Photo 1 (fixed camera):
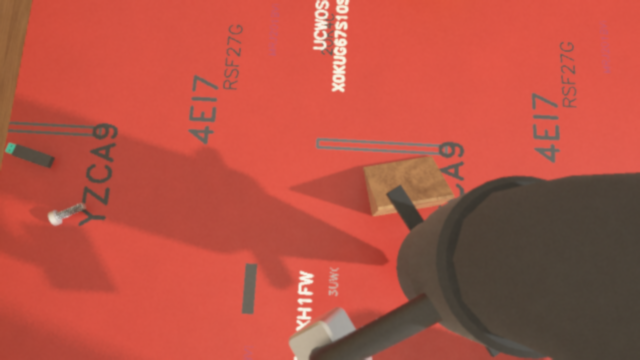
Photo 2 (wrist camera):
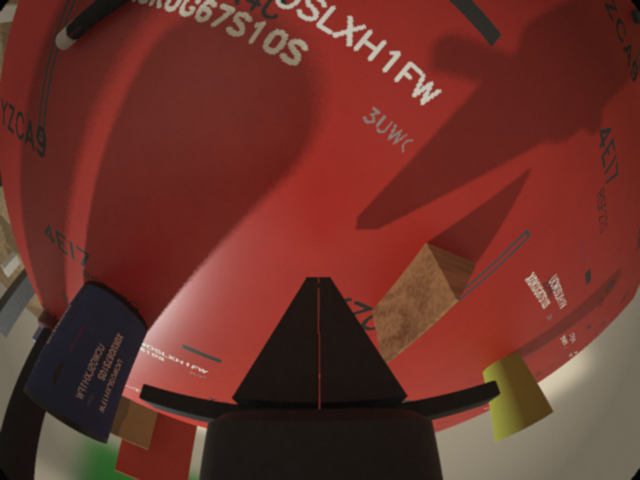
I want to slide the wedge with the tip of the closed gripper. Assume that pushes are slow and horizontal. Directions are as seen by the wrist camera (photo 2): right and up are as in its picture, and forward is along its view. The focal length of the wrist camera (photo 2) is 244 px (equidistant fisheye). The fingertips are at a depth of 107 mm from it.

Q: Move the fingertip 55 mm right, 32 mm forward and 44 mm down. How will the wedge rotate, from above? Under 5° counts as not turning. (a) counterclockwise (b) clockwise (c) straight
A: a

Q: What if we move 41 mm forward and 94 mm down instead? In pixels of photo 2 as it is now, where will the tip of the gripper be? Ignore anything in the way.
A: (319, 398)

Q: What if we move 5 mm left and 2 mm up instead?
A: (308, 275)

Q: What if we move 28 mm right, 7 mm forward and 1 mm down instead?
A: (377, 280)

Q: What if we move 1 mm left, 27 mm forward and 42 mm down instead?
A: (317, 342)

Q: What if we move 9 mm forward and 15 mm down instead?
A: (318, 308)

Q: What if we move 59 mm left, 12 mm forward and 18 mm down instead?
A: (208, 306)
